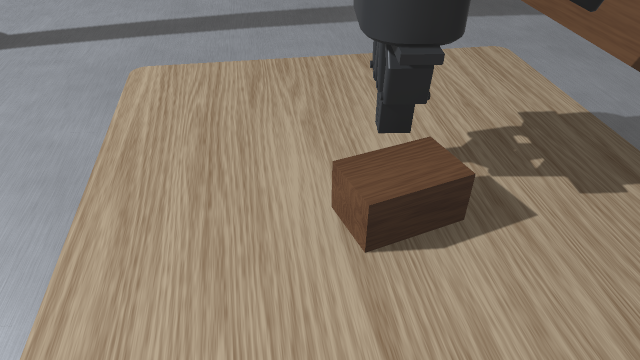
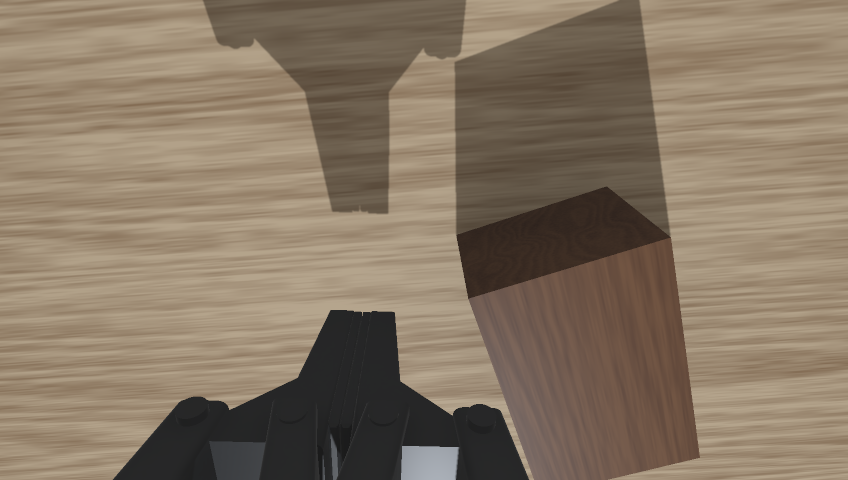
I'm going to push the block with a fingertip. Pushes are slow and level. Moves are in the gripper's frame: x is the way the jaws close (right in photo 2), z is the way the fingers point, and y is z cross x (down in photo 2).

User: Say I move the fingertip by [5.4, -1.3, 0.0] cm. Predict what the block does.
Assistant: It slides, and turns clockwise by about 45° (seen from above).

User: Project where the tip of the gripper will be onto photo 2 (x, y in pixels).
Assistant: [605, 306]

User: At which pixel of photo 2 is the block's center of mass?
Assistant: [573, 341]

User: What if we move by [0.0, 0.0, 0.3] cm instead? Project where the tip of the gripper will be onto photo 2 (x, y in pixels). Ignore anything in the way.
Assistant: [364, 339]

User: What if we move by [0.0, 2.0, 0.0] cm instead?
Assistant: [363, 413]
